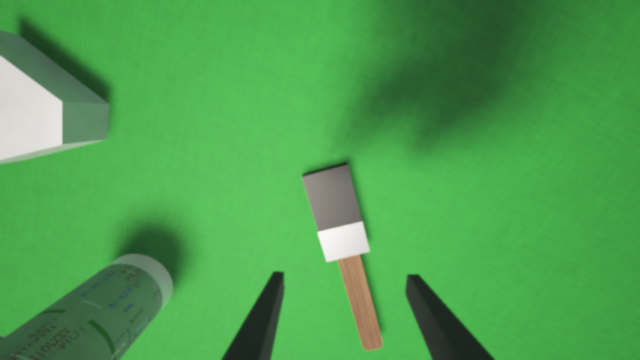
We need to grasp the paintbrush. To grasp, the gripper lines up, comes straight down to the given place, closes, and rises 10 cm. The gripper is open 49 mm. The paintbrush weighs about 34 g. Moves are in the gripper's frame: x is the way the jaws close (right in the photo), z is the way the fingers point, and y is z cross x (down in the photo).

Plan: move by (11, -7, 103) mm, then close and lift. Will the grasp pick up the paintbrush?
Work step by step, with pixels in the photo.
Open fingertips: (317, 191) and (380, 192)
Their height above the table: 1 mm
Way in: a finger hits the paintbrush at (312, 200).
Answer: No.
